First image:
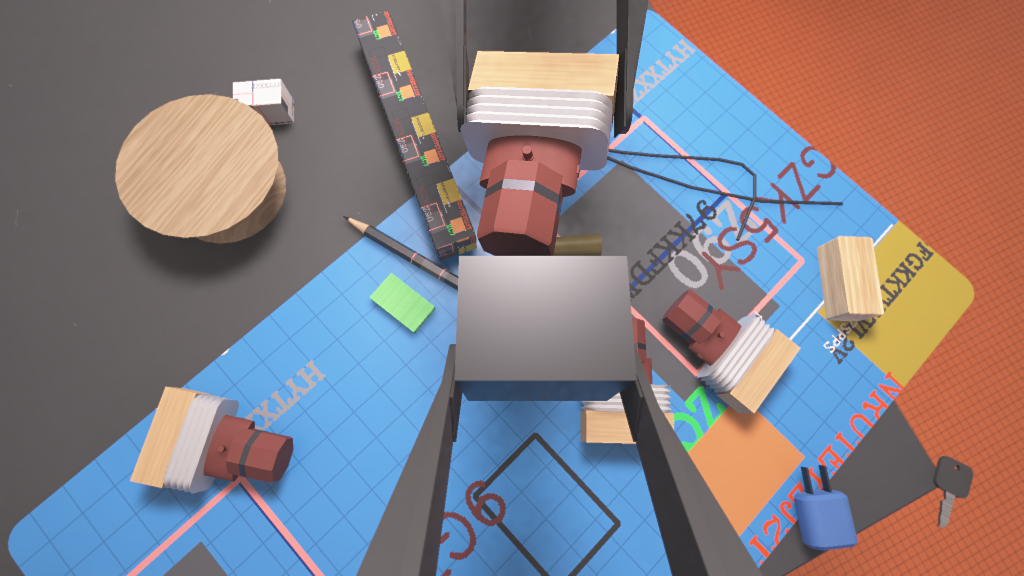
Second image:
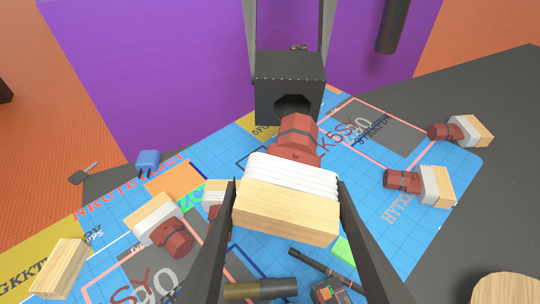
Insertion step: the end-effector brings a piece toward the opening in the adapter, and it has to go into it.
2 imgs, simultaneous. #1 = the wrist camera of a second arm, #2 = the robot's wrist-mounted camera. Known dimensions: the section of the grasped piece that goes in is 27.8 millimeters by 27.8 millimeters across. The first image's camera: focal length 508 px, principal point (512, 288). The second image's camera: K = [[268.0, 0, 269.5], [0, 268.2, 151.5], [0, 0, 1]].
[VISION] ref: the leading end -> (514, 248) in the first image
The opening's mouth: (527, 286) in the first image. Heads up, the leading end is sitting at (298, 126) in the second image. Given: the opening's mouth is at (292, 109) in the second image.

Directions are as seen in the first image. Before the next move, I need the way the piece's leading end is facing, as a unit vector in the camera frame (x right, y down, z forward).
[-0.18, 0.93, -0.32]
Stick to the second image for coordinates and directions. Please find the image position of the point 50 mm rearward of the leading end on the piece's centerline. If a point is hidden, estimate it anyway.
(289, 181)
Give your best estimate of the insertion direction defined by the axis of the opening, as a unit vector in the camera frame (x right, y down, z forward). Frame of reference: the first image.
[0.00, 0.94, -0.33]
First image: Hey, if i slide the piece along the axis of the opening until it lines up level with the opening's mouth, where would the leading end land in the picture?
(515, 288)
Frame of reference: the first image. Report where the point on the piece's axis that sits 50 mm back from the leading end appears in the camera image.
(536, 136)
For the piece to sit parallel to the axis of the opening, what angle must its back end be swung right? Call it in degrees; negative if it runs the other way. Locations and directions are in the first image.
-10
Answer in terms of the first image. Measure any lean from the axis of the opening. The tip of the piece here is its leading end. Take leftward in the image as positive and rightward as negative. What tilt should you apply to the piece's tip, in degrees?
-10°
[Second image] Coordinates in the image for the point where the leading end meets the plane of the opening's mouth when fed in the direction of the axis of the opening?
(297, 112)
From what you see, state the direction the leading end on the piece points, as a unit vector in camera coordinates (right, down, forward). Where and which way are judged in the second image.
[0.18, -0.75, 0.63]
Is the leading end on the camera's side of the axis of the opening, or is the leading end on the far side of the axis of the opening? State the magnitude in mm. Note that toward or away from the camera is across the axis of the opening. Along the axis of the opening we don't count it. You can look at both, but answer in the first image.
Far side, 2.8 mm
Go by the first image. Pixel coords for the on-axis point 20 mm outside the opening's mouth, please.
(527, 235)
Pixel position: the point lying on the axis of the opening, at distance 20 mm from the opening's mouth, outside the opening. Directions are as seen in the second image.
(293, 127)
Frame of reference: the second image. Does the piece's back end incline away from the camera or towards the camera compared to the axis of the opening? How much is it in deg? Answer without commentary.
Towards, 2°
